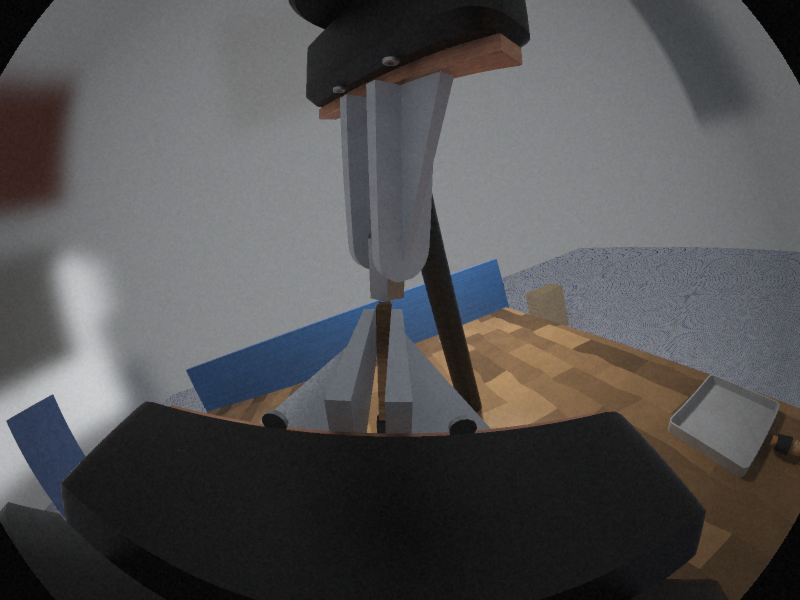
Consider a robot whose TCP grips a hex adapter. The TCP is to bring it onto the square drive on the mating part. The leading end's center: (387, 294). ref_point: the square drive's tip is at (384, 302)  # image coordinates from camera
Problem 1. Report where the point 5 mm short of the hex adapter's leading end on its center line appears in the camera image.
(386, 282)

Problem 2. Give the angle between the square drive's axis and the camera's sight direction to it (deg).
78

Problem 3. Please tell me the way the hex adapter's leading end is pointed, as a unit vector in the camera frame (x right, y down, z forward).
[0.01, 0.91, 0.42]

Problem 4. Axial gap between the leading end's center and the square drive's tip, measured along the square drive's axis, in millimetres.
4 mm

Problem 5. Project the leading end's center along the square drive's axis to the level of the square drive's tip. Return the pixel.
(387, 302)

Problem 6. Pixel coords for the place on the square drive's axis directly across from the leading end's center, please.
(383, 294)

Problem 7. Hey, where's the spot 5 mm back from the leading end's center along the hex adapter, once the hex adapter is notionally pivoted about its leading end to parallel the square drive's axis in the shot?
(386, 282)

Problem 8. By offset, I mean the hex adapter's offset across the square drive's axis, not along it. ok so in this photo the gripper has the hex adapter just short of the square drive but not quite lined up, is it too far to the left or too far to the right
too far to the right

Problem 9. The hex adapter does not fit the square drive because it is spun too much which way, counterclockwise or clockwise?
clockwise

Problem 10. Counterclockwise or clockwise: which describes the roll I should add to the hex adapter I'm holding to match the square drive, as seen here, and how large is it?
Counterclockwise, 26°.

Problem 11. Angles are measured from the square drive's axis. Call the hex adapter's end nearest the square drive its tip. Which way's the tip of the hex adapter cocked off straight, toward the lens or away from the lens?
Away

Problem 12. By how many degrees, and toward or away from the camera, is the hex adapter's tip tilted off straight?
13 degrees, away from the camera.

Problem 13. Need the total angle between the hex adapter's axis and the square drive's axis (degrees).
13
